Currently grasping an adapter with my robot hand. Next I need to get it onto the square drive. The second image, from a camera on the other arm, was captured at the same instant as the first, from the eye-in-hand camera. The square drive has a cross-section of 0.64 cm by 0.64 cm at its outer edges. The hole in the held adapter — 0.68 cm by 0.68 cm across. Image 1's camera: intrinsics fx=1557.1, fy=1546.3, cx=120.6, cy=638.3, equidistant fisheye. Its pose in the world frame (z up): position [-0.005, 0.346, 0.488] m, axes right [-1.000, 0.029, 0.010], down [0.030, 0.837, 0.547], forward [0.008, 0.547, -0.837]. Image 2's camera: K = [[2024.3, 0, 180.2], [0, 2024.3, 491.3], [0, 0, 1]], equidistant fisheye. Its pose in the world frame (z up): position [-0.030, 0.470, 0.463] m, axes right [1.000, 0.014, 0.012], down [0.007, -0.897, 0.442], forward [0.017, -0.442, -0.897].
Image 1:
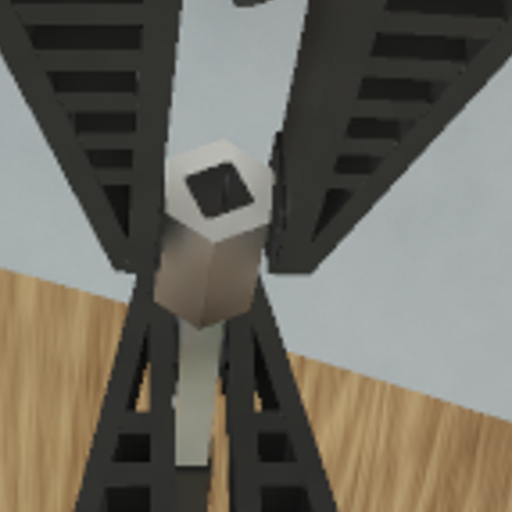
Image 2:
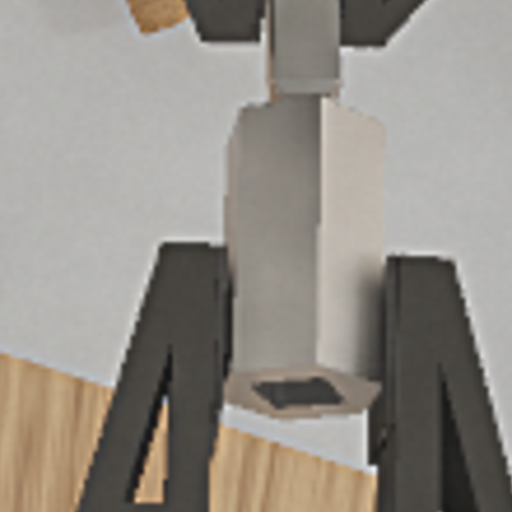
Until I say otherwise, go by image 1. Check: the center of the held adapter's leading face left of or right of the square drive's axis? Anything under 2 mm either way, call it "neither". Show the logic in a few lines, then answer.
Leading end at [203, 282], square drive at [202, 290]
Gap along the axis ≈ 2.7 mm
Pushed straight on, it lands at [202, 290]
Its miss has a component of 0.1 px left
Scale that way ≈ 7.28 px/mm
Offset = 0.1 / 7.28 = 0.0 mm
Answer: neither
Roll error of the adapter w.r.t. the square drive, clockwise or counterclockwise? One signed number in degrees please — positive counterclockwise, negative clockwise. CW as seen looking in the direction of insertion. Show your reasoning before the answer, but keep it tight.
Across its leading end, its midline runs from [156, 300] to [250, 264]
Matched to the square drive, that would run from [151, 281] to [255, 282]
So it's rolled about 24° counterclockwise
Answer: 24
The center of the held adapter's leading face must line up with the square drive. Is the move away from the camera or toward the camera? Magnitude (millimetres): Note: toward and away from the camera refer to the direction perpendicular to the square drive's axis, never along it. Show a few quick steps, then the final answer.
Image 1: leading end at [203, 282], square drive at [202, 290]
Image 2: leading end at [304, 131], square drive at [304, 105]
Let g be the gap along the axis, d the offset away from image 1's camera, and s the offset to the right in image 1
s ≈ 0.0 mm
In image 1 it looks 1.2 mm out along the axis: 0.43 g + 0.9 d = 1.2
In image 2 it looks 2.4 mm out along the axis: 0.87 g + 0.48 d - 0.1 s = 2.4
Solving: g = 2.7 mm, d = 0.0 mm
Answer: 0.0 mm
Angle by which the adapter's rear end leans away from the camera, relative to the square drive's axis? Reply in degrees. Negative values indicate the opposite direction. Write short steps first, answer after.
If it were straight, the adapter would be seen about 26° from end-on
It's seen about 27° from end-on
Its rear end leans 27 - 26 = 1° away from the camera, so its leading end points toward the camera
Answer: 1
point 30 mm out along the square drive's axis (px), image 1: [211, 186]
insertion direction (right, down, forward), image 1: [0.01, 0.21, 0.98]
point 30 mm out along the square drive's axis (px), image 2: [311, 415]
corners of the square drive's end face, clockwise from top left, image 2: [277, 90], [336, 91], [330, 120], [273, 118]
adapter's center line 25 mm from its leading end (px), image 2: [298, 392]
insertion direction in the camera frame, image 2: [0.00, -0.95, 0.31]
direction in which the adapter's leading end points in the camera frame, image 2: [0.04, -0.96, 0.29]
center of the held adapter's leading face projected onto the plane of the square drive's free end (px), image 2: [304, 105]
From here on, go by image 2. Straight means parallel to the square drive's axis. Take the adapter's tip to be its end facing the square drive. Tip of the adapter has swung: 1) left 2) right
2
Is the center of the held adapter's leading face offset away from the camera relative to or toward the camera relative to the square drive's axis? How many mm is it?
away, 0.1 mm
